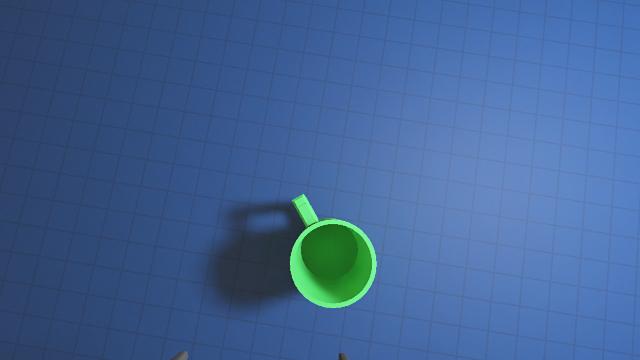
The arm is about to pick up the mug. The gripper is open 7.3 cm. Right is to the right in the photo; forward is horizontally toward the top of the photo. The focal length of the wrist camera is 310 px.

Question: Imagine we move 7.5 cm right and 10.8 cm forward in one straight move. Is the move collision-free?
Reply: Yes

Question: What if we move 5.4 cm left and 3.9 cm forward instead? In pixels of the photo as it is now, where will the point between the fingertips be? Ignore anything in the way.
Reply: (155, 272)

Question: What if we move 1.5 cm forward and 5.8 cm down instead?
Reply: (278, 292)

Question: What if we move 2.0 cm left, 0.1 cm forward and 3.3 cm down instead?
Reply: (239, 329)

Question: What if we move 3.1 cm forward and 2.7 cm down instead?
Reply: (272, 278)

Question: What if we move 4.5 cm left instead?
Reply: (169, 355)
